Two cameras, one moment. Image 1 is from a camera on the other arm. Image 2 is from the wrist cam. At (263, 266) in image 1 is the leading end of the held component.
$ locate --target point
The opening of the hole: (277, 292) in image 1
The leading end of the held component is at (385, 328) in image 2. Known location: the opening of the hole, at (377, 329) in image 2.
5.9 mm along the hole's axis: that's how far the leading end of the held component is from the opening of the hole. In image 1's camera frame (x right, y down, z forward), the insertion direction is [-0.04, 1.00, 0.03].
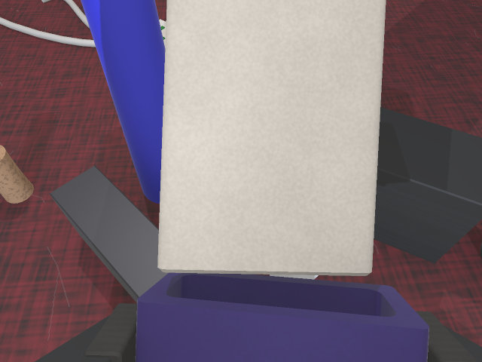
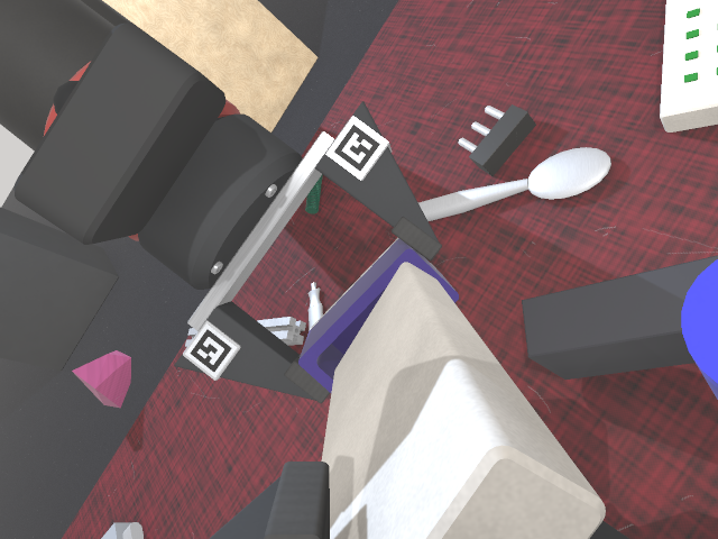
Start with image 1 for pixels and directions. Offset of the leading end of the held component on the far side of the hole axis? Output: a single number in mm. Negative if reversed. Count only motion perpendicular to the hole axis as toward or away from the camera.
0
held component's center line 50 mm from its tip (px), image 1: (272, 53)

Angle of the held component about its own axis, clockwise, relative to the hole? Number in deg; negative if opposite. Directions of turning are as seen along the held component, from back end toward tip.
-12
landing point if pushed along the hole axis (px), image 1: (262, 290)
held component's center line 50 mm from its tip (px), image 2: (394, 383)
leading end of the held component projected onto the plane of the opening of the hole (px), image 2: (385, 323)
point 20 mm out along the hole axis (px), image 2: (379, 347)
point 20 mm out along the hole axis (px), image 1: (280, 208)
